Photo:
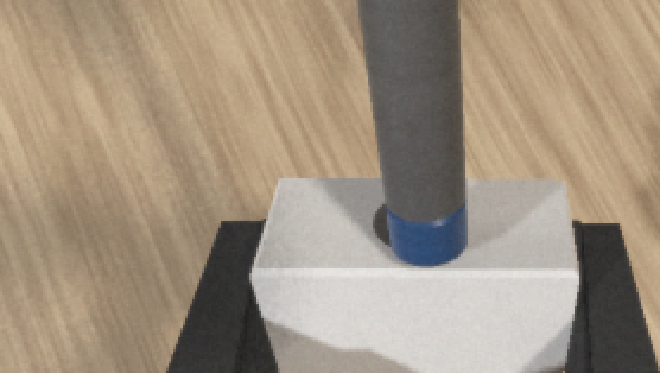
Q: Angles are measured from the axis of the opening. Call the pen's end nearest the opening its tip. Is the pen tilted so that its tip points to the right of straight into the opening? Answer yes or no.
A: yes
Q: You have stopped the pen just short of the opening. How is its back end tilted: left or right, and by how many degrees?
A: Left, 1.5°
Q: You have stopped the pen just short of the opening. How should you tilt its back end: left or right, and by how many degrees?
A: Right, 1.5°
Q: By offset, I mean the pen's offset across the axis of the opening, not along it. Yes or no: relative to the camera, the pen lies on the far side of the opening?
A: No
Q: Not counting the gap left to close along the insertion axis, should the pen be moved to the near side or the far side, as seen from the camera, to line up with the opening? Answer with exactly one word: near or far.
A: far
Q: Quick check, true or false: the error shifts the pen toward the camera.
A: True
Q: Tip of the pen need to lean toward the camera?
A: No
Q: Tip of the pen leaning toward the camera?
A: Yes
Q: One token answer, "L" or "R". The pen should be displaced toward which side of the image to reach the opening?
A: L
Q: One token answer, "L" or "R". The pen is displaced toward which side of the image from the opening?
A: R
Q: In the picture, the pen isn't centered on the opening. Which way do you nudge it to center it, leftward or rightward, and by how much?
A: Leftward, 2 mm
